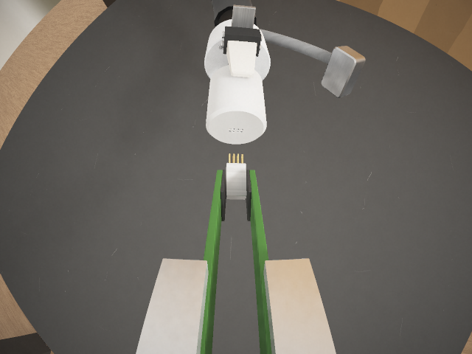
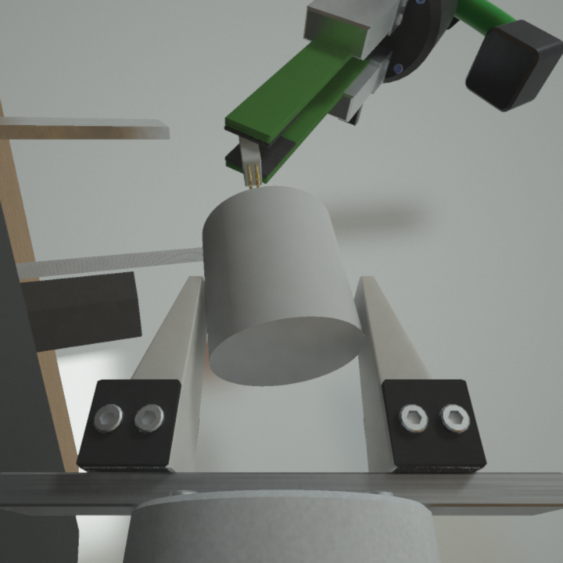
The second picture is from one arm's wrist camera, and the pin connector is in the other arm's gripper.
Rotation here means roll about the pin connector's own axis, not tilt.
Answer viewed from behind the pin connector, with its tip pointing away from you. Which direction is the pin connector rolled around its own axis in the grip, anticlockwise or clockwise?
Clockwise

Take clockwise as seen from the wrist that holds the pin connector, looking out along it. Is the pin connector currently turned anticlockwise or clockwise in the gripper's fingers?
Clockwise

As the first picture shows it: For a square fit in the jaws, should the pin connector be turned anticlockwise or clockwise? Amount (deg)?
5.3 degrees anticlockwise

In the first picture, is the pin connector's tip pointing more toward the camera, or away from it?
Away
